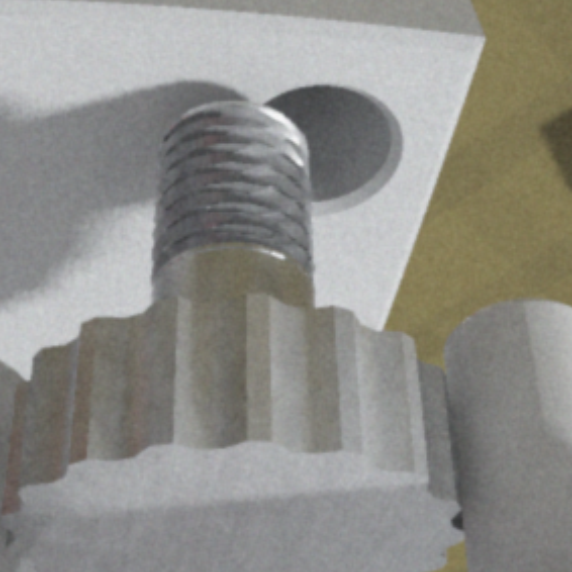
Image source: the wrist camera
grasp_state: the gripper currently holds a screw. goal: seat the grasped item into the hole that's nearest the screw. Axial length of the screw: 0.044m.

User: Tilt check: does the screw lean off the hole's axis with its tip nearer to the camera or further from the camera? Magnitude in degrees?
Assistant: 6° nearer
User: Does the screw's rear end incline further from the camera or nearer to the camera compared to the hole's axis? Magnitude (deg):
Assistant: 6° further
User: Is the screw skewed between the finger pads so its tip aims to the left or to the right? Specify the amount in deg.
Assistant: 0°
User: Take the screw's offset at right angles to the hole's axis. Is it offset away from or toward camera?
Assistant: Toward
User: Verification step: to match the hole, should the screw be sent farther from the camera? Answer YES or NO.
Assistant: YES
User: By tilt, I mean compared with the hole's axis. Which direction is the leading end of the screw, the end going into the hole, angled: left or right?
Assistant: right
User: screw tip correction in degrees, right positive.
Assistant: -4
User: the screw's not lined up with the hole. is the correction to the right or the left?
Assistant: to the right
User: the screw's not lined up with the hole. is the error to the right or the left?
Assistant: to the left
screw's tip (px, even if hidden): (232, 149)
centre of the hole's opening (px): (316, 153)
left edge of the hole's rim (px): (238, 163)
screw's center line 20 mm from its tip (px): (232, 305)
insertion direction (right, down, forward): [-0.06, -0.75, 0.65]
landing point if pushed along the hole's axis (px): (231, 130)
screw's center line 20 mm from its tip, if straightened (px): (245, 290)
